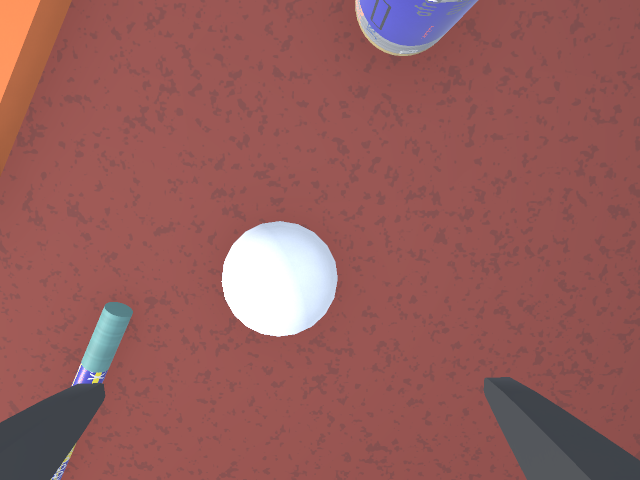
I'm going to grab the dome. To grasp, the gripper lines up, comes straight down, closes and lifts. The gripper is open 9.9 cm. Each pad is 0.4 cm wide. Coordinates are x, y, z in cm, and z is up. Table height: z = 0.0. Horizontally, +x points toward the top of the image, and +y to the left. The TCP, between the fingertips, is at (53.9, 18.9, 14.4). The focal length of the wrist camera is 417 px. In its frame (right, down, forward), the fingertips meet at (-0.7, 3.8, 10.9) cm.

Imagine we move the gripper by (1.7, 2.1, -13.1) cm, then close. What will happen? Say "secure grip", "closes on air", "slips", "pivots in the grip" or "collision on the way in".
slips
